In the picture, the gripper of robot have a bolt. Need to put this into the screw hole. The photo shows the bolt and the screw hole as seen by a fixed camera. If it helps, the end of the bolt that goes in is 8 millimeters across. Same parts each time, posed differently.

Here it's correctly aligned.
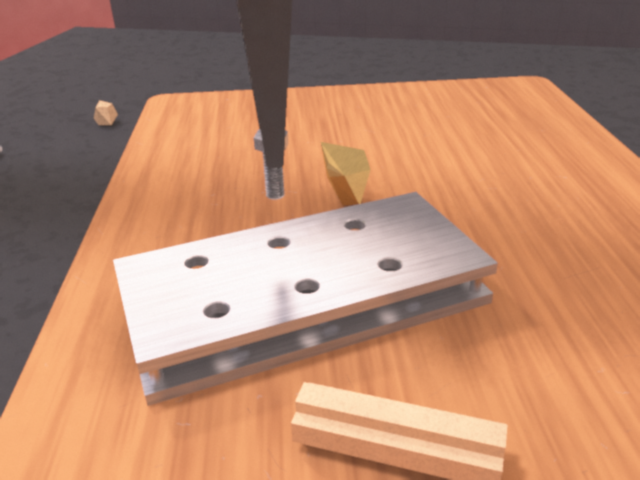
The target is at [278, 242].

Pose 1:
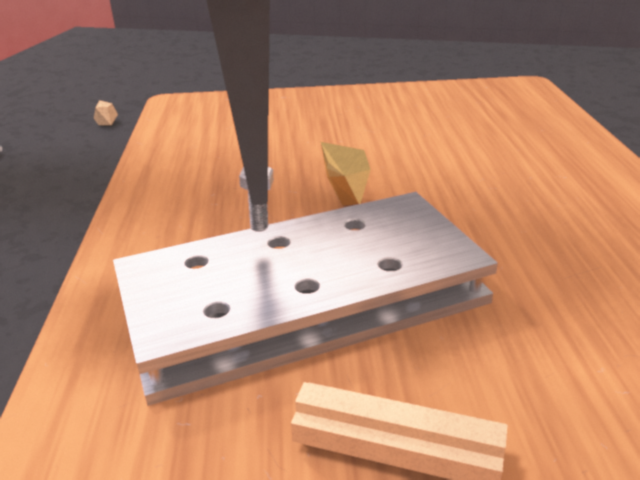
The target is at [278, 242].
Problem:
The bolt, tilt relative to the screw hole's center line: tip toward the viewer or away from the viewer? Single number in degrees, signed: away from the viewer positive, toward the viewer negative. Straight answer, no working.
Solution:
5
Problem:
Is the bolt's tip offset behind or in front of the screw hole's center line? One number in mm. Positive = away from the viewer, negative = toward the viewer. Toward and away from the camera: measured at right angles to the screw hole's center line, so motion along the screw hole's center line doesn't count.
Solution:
-1
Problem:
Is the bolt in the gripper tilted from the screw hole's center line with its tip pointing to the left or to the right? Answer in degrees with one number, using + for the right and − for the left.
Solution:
-2

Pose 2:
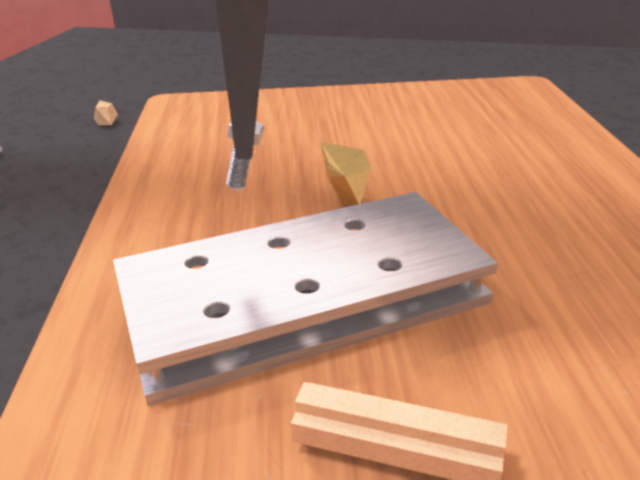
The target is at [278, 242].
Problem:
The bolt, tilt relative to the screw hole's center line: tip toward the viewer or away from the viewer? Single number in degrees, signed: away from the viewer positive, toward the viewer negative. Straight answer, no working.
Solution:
5
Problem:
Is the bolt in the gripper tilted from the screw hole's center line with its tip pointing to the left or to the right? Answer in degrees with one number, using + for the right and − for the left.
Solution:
-15

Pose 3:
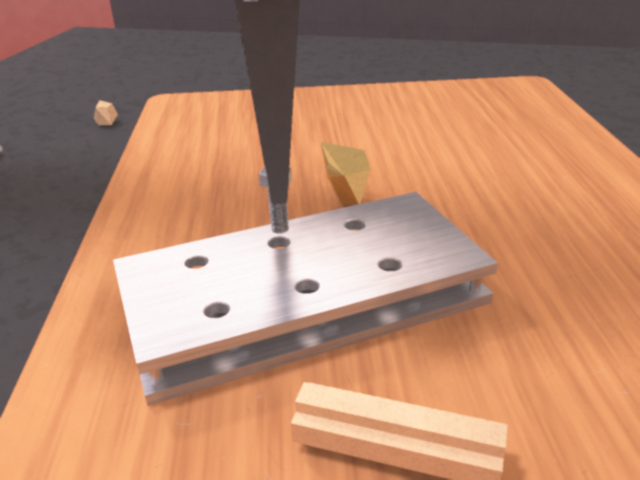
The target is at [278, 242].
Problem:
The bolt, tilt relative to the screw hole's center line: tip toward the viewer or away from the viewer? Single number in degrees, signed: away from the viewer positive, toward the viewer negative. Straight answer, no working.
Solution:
-6
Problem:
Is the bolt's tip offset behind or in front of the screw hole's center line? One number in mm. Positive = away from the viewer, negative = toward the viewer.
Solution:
1
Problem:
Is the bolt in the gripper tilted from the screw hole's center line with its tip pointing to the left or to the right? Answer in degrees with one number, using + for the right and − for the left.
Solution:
1

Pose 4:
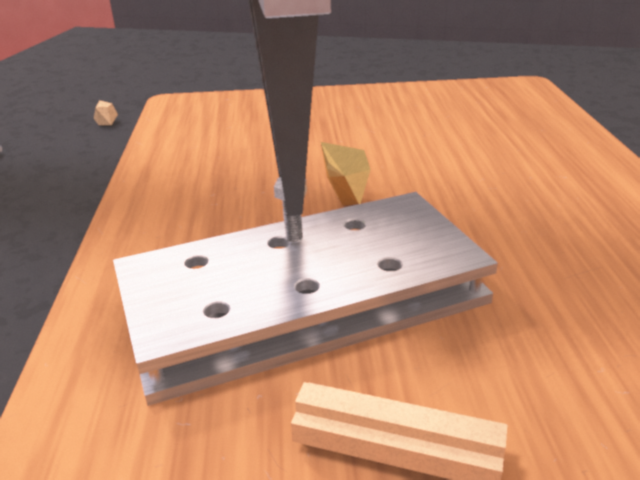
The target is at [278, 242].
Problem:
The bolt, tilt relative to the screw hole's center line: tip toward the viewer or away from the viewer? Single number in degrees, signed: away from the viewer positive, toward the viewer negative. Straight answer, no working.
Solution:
0
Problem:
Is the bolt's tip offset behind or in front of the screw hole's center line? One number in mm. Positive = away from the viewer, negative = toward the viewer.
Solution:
1
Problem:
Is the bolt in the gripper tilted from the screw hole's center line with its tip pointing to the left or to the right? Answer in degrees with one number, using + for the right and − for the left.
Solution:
1

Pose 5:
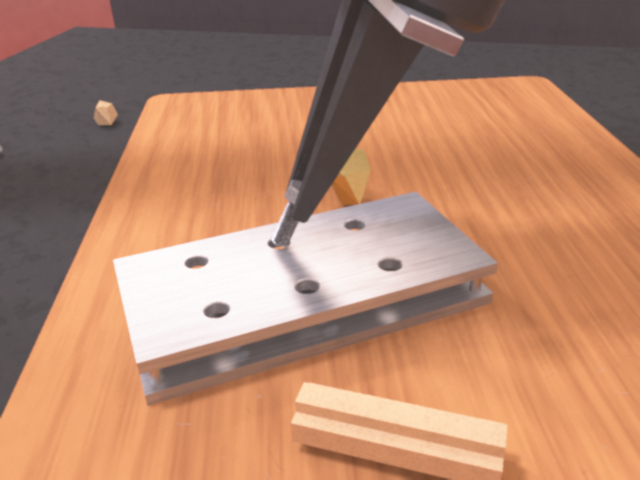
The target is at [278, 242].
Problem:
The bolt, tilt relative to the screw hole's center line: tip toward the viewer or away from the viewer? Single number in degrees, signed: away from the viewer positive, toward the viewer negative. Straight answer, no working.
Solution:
-1
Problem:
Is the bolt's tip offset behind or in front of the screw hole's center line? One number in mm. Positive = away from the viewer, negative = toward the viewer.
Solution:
-2
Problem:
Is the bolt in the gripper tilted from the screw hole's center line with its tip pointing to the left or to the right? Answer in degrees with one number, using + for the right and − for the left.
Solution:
-25

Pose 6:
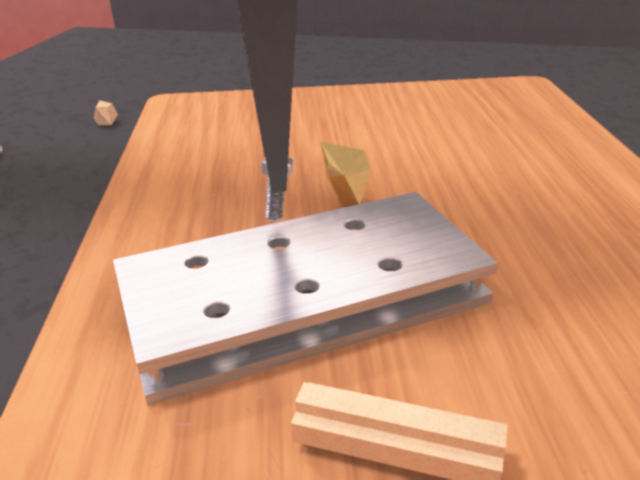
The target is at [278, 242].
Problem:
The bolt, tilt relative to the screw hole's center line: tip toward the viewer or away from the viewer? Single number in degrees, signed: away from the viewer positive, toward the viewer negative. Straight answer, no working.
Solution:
-3
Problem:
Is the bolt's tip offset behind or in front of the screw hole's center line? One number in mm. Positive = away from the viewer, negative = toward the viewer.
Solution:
13
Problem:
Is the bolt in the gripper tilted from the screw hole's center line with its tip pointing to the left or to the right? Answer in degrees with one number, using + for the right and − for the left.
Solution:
-7

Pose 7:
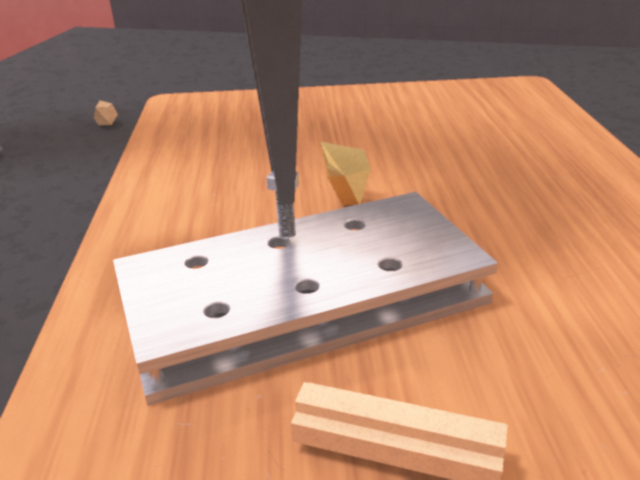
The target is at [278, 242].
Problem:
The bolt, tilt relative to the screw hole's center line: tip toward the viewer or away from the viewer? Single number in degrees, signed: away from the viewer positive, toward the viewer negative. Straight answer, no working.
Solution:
-12
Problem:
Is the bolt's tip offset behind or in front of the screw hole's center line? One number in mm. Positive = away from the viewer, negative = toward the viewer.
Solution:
1
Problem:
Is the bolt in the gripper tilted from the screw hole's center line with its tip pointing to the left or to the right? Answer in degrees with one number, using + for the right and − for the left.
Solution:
1
